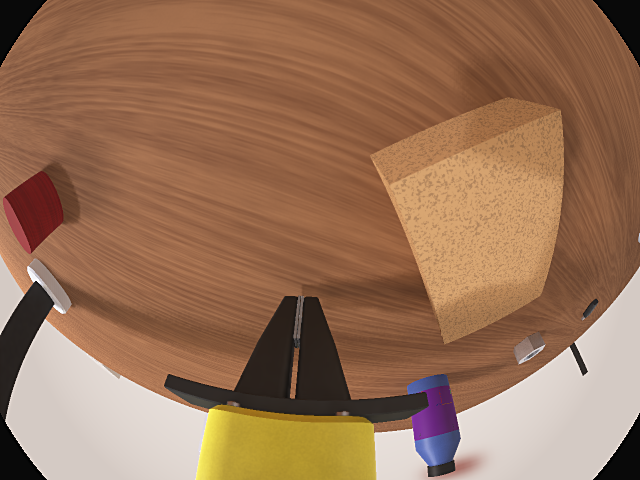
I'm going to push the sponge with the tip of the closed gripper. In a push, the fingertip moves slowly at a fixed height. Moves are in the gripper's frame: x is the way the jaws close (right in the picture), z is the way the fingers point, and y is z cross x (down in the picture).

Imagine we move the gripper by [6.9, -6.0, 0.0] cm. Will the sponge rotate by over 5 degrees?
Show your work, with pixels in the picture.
The push goes from [301, 301] to [479, 194].
In the picture, it goes mostly right.
The center of mass is at [486, 241]. Projected to the push's height, it's at [479, 232].
The push's line passes above the center of mass.
Pushing right, above the center of mass, turns it clockwise.
Answer: Yes.
